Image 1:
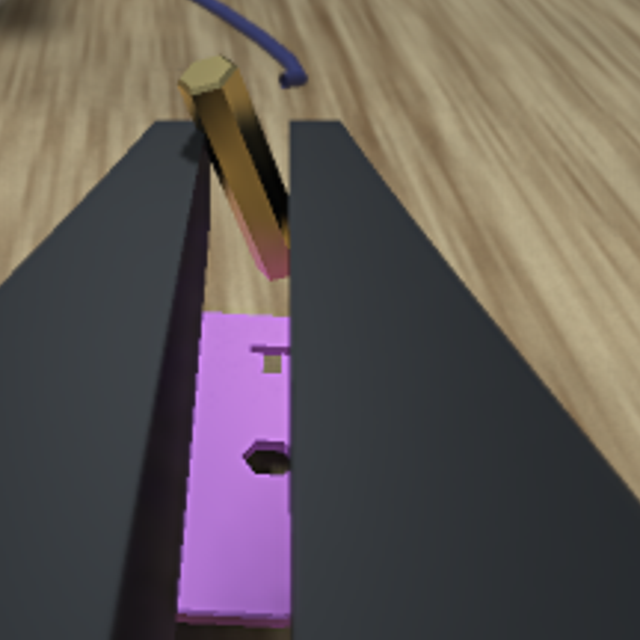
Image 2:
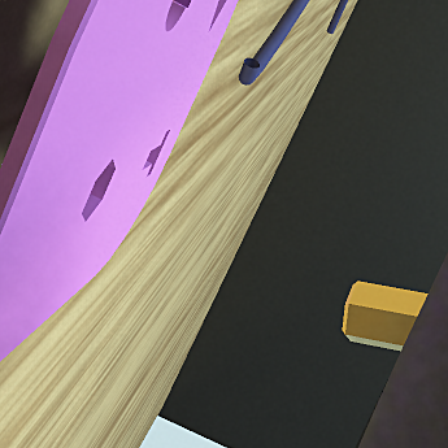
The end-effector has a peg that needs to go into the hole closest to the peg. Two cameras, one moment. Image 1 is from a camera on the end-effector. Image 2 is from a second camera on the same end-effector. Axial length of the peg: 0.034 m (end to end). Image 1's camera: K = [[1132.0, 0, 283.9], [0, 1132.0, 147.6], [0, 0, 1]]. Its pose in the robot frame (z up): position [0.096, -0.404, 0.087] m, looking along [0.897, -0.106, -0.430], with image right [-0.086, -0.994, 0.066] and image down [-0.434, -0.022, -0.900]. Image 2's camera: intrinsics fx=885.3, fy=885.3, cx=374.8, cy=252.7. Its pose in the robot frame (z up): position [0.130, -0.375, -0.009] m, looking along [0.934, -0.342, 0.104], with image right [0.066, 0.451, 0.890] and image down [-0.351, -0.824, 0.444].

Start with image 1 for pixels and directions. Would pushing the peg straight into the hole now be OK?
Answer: Not yet. Swing the peg's back end 20° right and 14° farther from the camera, pivoting on its tip. Shift the peg 0.0011 m closer to the camera. Then push it straight in.
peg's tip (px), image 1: [284, 263]
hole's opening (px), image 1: [269, 457]
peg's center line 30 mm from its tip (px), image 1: [217, 99]
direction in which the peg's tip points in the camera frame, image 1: [0.29, 0.75, 0.59]
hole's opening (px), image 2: [99, 190]
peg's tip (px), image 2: [349, 310]
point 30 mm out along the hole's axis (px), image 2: [318, 298]
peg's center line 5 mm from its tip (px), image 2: [387, 317]
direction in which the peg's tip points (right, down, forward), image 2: [-0.97, -0.17, 0.20]
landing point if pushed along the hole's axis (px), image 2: [101, 189]
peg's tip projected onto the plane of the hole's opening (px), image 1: [270, 452]
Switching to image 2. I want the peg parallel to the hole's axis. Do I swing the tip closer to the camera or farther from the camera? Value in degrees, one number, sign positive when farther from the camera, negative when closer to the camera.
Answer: -19
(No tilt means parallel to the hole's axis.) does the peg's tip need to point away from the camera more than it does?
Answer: no
